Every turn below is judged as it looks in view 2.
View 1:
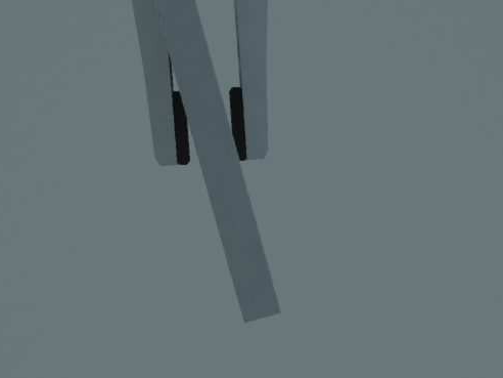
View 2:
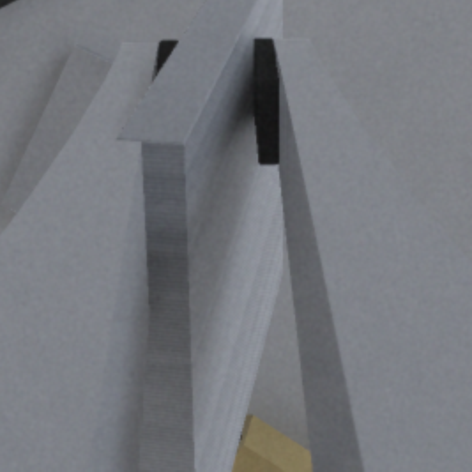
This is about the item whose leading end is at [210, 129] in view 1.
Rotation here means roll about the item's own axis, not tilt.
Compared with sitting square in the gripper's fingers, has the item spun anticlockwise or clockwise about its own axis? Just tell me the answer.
clockwise
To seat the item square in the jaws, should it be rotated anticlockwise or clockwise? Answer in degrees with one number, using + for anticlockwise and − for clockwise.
11
